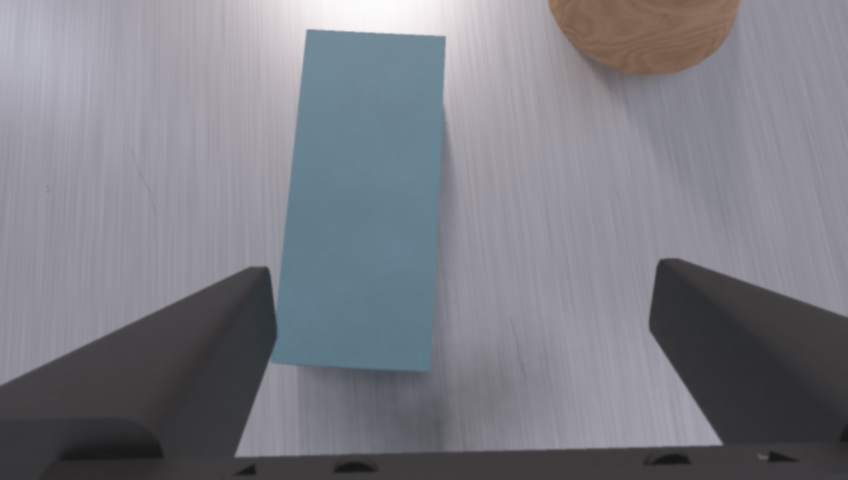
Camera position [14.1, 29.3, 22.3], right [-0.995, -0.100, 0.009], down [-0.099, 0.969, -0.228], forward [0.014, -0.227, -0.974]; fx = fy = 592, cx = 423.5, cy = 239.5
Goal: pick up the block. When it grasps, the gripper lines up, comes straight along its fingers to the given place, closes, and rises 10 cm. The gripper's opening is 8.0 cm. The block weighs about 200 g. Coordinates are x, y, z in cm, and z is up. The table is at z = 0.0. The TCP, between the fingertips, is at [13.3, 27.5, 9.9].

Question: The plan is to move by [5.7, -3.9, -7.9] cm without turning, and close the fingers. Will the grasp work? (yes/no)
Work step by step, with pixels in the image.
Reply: Open fingertips: [186, 204] and [409, 200]
Their height above the table: 1.9 cm
Way in: a finger hits the block at [422, 255].
Answer: no

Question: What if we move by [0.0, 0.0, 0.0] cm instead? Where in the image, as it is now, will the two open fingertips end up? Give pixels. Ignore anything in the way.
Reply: [272, 301] and [650, 294]

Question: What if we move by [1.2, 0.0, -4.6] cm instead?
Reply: [270, 318] and [548, 312]
